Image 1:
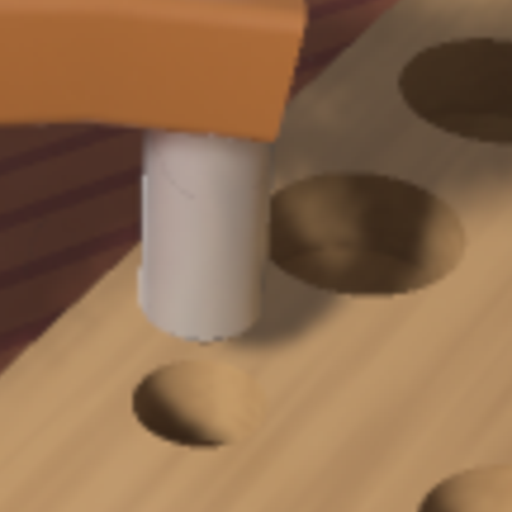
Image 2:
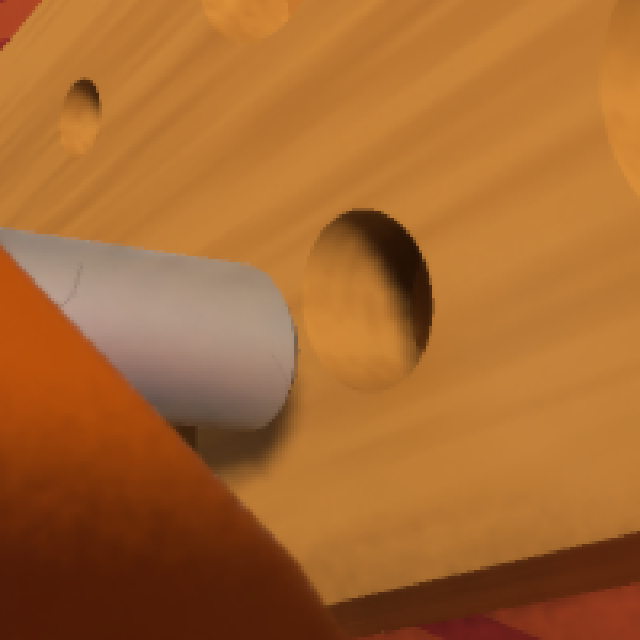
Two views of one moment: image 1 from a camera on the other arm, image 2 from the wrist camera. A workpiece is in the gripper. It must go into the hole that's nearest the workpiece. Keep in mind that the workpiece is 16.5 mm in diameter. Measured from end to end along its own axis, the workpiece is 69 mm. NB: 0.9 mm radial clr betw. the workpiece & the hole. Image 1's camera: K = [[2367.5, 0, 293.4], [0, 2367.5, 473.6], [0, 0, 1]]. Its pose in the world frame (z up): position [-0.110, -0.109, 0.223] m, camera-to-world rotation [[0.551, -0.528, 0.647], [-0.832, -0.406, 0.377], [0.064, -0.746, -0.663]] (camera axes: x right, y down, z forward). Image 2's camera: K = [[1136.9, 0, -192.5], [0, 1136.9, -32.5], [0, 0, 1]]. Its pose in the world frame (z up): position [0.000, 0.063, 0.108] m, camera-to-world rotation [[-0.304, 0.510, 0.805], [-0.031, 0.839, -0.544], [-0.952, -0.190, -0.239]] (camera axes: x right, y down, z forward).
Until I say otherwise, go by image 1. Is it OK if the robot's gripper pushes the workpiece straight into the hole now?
No. Move the workpiece 8 mm closer to the camera. Then guide it straight in.

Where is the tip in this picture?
(201, 313)

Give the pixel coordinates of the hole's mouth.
(200, 402)

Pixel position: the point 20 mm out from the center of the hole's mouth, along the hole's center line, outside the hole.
(206, 284)

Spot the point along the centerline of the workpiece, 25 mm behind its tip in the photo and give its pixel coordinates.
(208, 158)

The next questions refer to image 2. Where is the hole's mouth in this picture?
(362, 298)

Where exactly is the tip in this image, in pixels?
(257, 347)

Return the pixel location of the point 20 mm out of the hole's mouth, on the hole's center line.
(194, 274)

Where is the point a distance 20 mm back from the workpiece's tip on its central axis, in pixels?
(84, 325)

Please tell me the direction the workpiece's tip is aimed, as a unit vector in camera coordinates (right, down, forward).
[0.95, 0.19, 0.24]

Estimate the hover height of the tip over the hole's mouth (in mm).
9 mm

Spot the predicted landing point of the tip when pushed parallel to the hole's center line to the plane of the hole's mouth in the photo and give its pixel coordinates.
(332, 357)

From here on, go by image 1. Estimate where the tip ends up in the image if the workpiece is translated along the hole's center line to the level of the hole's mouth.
(198, 367)
